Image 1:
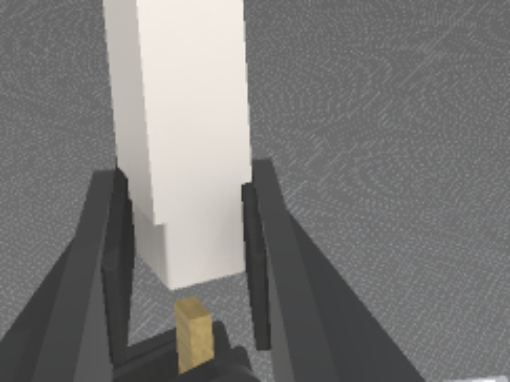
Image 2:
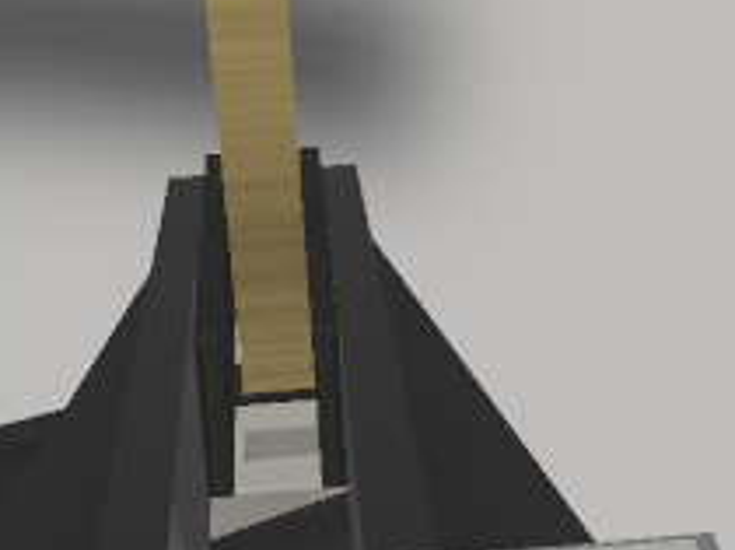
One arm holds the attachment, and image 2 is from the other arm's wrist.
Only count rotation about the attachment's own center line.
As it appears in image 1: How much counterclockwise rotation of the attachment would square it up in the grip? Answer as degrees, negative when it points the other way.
-21

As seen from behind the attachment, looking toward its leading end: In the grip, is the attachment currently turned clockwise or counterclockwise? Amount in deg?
21 deg counterclockwise
